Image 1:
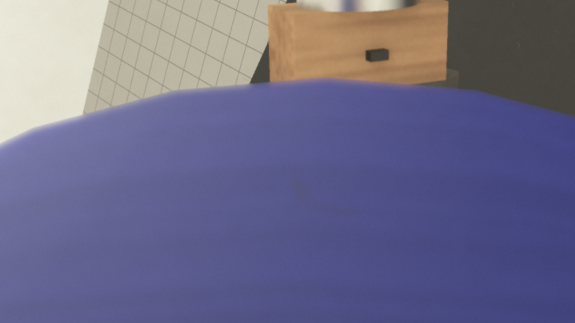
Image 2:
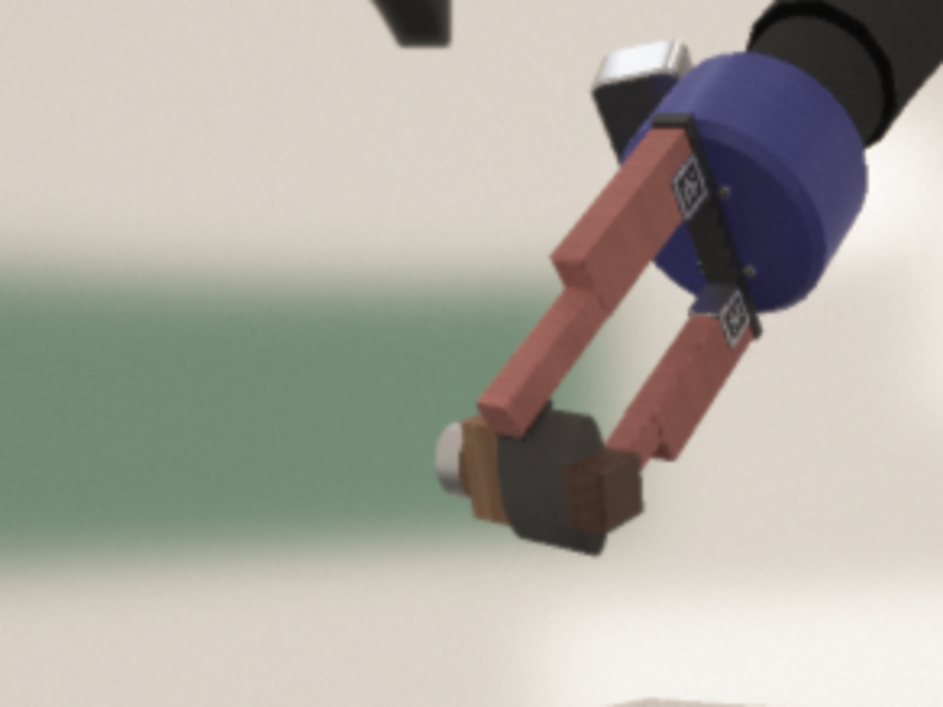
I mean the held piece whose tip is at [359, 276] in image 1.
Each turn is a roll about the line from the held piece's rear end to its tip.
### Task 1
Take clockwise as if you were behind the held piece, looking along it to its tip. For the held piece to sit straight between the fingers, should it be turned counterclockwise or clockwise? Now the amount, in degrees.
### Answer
28.4° clockwise
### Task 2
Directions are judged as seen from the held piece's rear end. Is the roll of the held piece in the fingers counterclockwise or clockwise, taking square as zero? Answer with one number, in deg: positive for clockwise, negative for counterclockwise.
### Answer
-28.4
